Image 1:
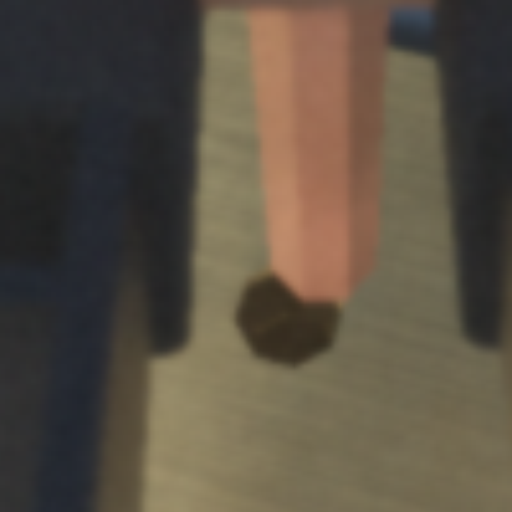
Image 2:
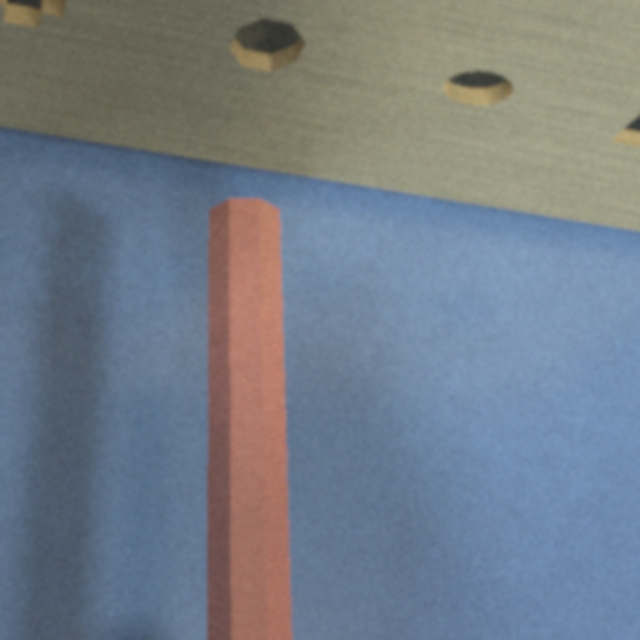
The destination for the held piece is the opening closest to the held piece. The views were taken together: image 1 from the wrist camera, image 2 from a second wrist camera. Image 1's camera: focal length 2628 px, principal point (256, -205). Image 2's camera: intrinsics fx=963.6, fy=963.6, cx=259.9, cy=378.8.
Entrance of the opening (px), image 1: (288, 313)
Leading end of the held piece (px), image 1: (324, 247)
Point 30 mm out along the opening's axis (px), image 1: (278, 191)
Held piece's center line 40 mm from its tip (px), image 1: (319, 35)
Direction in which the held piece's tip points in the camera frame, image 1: [0.03, 0.42, 0.91]
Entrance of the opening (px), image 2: (267, 45)
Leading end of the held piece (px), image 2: (244, 217)
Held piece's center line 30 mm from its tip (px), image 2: (248, 531)
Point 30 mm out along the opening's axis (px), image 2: (274, 304)
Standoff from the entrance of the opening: 21 mm
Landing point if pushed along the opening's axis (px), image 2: (241, 38)
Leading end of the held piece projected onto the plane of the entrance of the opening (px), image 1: (326, 328)

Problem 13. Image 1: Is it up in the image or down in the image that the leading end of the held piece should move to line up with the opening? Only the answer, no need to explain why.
Up

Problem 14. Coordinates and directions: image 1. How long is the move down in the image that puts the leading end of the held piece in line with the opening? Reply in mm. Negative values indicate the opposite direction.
-1

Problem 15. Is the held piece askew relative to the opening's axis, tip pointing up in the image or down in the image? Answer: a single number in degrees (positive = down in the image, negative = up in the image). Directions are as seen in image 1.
0

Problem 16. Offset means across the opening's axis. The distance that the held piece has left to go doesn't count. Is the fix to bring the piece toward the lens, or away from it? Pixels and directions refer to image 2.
Away from the lens, 1 mm.
